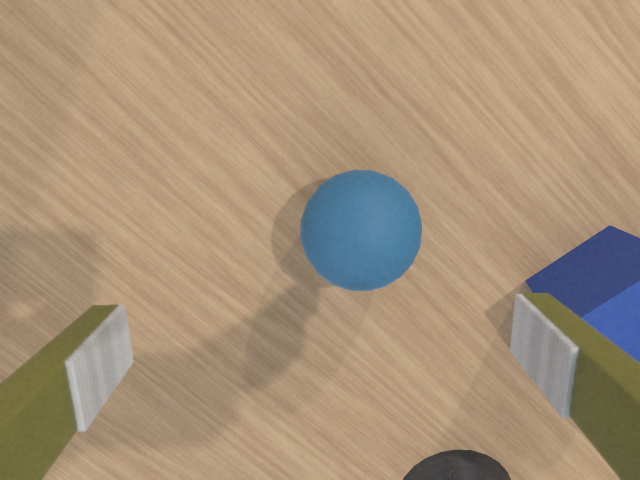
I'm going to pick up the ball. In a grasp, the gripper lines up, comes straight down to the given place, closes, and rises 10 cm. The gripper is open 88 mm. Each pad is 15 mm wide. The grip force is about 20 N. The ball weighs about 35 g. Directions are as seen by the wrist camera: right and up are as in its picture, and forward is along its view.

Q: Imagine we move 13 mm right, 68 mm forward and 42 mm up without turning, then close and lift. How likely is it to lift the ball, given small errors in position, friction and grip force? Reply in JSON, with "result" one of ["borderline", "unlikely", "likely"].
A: {"result": "unlikely"}
